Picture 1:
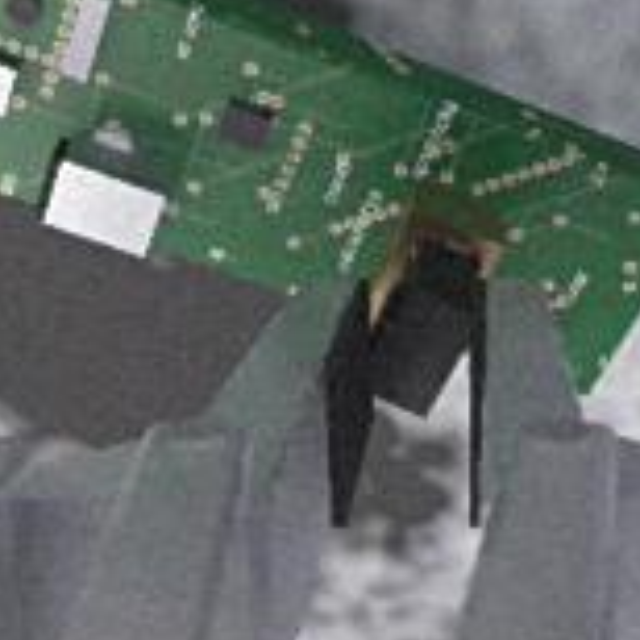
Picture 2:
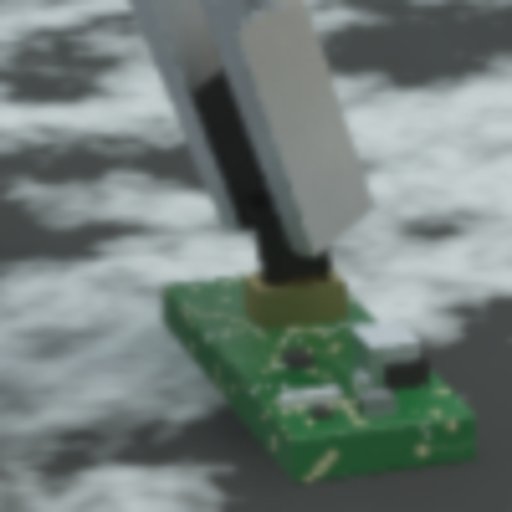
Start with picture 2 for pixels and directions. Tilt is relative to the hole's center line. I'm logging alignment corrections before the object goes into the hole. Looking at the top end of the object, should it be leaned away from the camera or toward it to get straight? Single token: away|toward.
away
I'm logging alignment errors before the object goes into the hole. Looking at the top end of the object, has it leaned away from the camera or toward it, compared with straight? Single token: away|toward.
toward
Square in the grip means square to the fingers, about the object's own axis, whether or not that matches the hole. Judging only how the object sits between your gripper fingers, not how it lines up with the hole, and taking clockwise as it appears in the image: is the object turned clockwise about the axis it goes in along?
Yes
